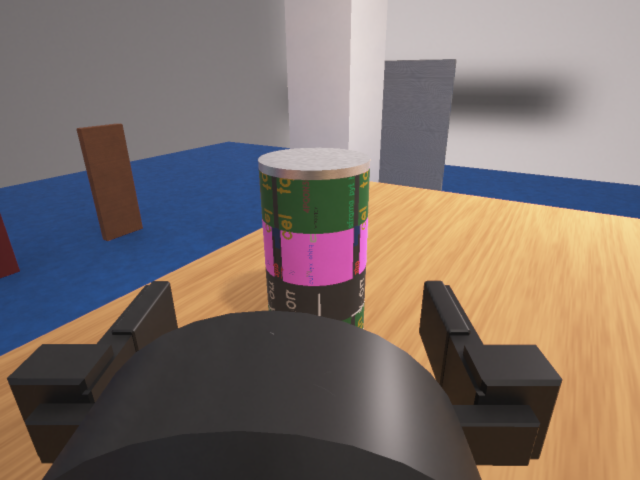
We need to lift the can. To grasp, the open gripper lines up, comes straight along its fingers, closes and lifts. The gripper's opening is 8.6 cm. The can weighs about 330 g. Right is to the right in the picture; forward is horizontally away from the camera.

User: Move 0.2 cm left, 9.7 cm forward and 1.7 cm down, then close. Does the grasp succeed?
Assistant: No
